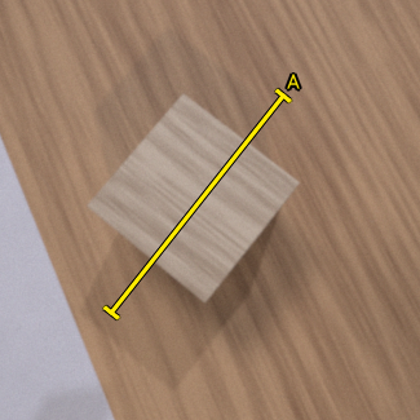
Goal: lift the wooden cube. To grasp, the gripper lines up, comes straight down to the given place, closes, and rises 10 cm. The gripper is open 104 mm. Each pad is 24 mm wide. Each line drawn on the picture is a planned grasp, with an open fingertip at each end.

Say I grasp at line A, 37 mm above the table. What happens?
It's held firmly, and lifts cleanly.
